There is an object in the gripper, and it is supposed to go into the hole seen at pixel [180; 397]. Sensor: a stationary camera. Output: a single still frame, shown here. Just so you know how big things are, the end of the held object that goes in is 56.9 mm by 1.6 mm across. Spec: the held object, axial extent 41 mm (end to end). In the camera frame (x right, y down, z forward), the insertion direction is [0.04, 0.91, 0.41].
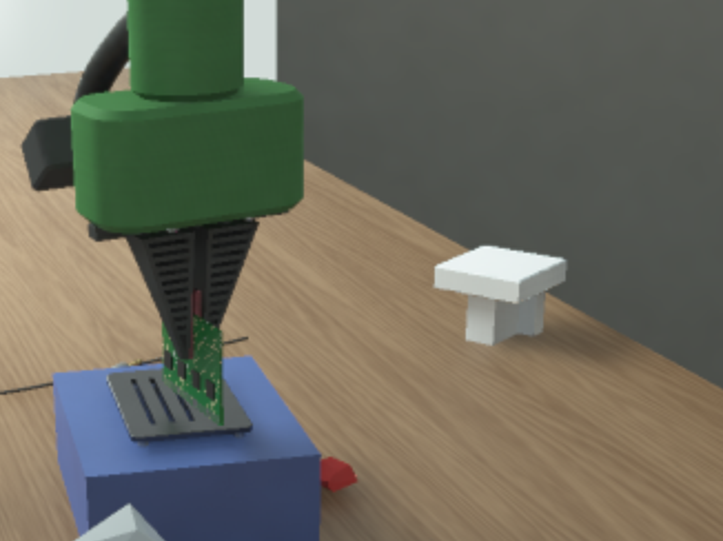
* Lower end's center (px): (192, 404)
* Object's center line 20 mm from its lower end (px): (191, 360)
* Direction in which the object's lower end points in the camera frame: [0.03, 0.91, 0.42]
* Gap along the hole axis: 0.8 cm
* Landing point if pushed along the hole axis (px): (192, 420)
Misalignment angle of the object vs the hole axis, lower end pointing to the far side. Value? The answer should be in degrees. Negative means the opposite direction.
0
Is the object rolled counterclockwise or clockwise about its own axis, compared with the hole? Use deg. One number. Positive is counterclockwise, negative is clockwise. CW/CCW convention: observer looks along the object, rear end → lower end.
14
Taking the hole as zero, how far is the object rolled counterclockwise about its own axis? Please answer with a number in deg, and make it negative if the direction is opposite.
14
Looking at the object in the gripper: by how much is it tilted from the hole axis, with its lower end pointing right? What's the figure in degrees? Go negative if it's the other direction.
0
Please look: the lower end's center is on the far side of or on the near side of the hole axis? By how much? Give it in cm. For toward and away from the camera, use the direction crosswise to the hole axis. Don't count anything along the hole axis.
Unclear from this view: somewhere between 3.6 cm to the near side and 2.4 cm to the near side. I'd look again from closer, or from another side.
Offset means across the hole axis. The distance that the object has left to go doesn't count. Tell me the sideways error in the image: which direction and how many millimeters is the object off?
Right, 5 mm
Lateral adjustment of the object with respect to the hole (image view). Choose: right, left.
Left
